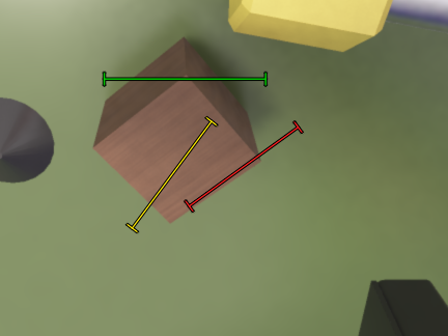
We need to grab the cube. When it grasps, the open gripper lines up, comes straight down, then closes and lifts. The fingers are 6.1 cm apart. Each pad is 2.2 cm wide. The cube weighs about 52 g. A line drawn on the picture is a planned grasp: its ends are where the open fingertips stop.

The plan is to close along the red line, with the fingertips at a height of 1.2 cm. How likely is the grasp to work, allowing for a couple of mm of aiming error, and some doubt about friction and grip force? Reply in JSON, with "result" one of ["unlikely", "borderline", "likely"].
{"result": "unlikely"}
